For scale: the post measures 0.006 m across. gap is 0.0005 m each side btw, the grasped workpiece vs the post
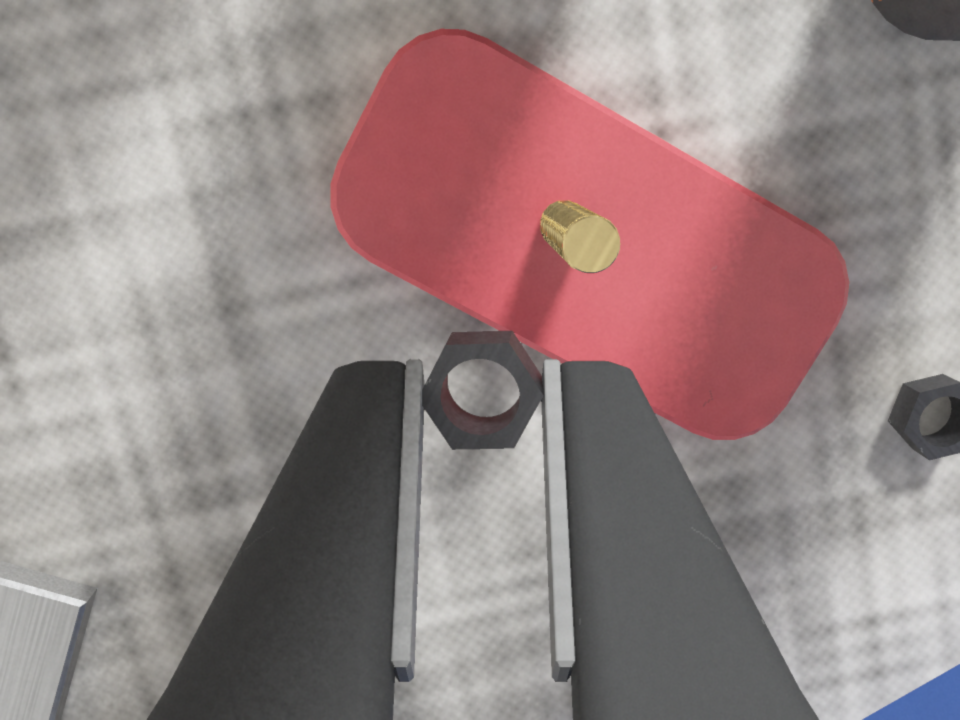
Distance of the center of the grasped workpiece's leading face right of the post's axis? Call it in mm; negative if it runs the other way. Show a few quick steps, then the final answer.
Leading end at [485, 381], post at [591, 245]
Gap along the axis ≈ 9.0 mm
Pushed straight on, it lands at [481, 358]
Its miss has a component of 109.3 px left
Scale that way ≈ 9.91 px/mm
Offset = 109.3 / 9.91 = 11.0 mm
Answer: -11.0
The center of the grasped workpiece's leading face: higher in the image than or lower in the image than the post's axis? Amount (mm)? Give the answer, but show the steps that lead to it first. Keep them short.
Leading end at [485, 381], post at [591, 245]
Gap along the axis ≈ 9.0 mm
Pushed straight on, it lands at [481, 358]
Its miss has a component of 113.0 px down in the image
Scale that way ≈ 9.81 px/mm
Offset = 113.0 / 9.81 = 11.5 mm
Answer: Lower, 11.5 mm
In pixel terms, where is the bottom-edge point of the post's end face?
[591, 274]
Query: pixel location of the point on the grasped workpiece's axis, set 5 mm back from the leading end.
[480, 397]
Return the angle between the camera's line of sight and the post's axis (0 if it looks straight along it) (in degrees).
11°
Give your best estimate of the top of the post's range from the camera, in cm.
9.7 cm
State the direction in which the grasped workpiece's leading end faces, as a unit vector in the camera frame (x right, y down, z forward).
[0.09, -0.25, 0.96]
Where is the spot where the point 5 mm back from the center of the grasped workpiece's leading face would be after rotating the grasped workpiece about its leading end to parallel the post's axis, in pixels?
[487, 395]
